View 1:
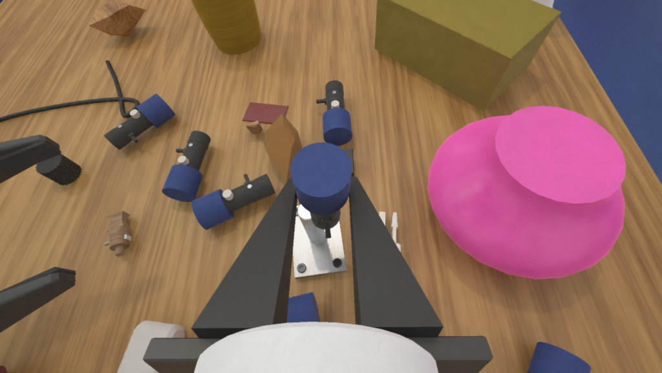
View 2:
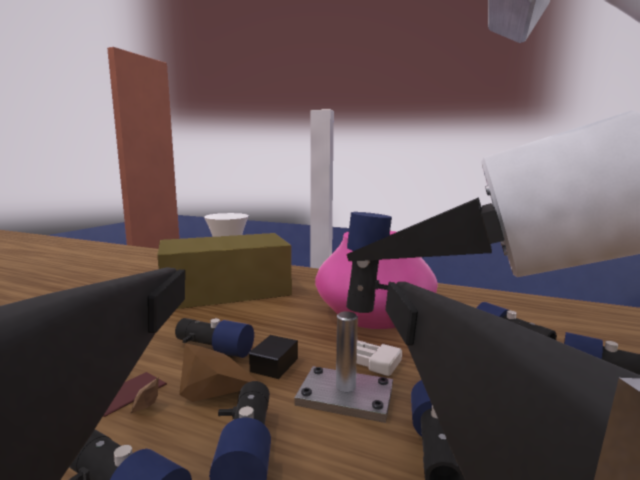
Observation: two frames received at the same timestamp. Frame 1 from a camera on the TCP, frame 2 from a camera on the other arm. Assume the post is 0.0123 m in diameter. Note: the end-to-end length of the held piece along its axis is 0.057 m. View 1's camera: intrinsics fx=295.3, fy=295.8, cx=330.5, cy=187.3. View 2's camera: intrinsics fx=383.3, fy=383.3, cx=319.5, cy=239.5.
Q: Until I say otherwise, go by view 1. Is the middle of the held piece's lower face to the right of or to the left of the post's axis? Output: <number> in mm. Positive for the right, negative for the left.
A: 8.9
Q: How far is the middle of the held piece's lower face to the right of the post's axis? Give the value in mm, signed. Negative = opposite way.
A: 8.9
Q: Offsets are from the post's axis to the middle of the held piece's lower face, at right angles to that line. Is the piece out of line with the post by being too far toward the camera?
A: Yes
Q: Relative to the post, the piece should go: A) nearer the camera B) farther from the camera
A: B
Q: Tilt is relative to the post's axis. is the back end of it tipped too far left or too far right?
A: right
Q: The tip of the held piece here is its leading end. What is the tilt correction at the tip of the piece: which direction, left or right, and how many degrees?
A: Right, 2.5°
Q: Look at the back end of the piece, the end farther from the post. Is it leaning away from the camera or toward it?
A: Toward it
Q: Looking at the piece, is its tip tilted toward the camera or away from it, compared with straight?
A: away
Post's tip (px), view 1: (307, 210)
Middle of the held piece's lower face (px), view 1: (325, 215)
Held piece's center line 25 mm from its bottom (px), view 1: (323, 199)
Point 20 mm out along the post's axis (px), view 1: (301, 194)
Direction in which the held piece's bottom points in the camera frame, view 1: [0.01, 0.40, 0.91]
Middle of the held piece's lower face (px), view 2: (359, 308)
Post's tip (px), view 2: (347, 315)
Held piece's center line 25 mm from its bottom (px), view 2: (364, 268)
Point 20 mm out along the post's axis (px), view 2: (348, 282)
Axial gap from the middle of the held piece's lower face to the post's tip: 1.0 mm
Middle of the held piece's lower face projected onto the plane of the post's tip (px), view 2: (359, 309)
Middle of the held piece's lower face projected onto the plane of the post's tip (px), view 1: (325, 216)
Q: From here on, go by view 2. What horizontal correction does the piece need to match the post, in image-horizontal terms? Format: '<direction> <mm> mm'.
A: left 7.2 mm
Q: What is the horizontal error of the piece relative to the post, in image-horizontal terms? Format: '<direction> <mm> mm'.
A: right 7.2 mm
